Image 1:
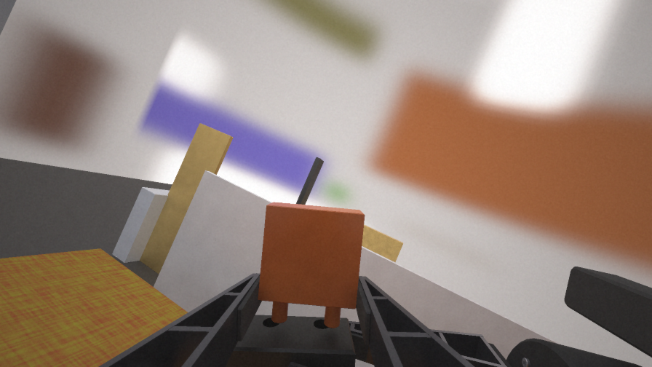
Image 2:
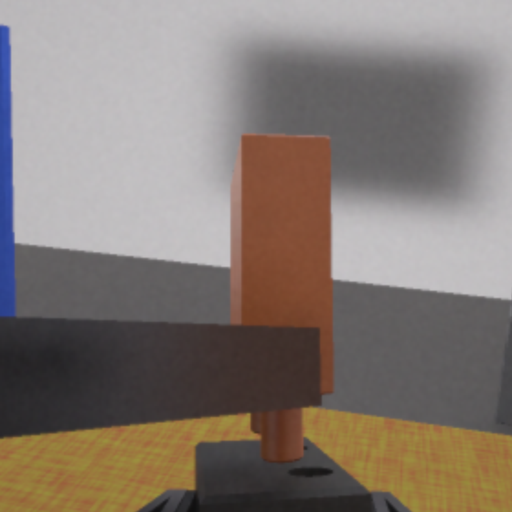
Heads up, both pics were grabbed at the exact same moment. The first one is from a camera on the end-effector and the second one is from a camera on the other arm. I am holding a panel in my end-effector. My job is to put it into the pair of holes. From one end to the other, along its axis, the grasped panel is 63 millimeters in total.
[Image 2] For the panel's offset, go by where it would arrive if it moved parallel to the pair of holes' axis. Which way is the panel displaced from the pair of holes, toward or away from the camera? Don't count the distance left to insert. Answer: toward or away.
toward
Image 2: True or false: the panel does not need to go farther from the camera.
False
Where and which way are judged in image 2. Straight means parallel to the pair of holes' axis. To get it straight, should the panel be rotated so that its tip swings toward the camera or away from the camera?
Toward the camera
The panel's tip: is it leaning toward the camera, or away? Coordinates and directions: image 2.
away
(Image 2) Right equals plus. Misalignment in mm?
-5.5 mm
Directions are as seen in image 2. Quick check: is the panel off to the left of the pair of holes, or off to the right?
It's off to the left.
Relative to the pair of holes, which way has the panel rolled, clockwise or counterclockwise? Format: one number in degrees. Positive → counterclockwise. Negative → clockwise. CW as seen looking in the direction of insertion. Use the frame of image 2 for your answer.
-1
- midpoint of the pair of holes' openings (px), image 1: (296, 323)
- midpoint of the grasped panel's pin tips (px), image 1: (305, 321)
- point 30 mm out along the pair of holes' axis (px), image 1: (299, 271)
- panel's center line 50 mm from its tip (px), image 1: (314, 231)
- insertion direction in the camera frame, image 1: [-0.05, 1.00, 0.02]
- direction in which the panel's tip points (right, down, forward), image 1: [-0.10, 1.00, 0.02]
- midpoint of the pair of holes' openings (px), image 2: (298, 458)
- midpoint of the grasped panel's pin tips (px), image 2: (274, 443)
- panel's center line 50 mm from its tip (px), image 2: (273, 218)
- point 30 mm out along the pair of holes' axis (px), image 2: (296, 326)
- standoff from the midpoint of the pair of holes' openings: 4.5 mm
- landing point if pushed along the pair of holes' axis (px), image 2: (274, 464)
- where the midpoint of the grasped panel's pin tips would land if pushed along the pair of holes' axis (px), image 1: (305, 330)
